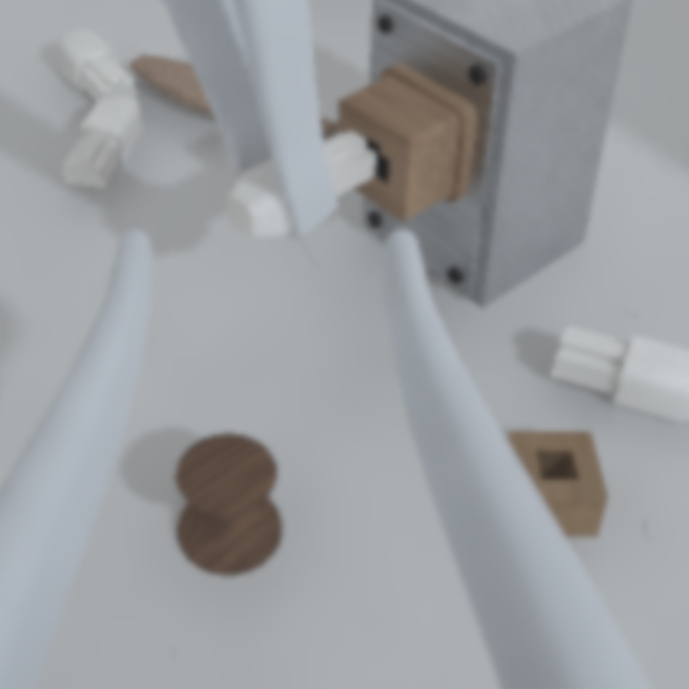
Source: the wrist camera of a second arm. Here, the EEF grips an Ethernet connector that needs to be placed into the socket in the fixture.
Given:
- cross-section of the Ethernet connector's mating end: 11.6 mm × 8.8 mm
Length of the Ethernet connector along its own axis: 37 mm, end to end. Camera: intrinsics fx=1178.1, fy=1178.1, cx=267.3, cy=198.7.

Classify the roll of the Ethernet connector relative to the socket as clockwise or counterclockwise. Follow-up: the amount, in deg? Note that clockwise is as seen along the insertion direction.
Can't tell exactly from this view: probably between 5° clockwise and 23° counterclockwise. I'd look again from closer, or from another side.
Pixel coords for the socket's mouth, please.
(371, 160)
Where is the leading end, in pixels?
(358, 153)
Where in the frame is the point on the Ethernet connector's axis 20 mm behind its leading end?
(295, 186)
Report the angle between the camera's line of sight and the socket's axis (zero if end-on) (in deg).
55
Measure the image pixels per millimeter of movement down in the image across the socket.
4.2
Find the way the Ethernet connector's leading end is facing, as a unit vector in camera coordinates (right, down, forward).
[0.77, -0.40, 0.49]
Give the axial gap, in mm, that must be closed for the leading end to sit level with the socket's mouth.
0 mm
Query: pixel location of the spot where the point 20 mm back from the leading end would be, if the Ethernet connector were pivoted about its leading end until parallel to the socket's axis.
(295, 186)
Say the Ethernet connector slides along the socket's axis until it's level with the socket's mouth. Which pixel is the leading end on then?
(359, 153)
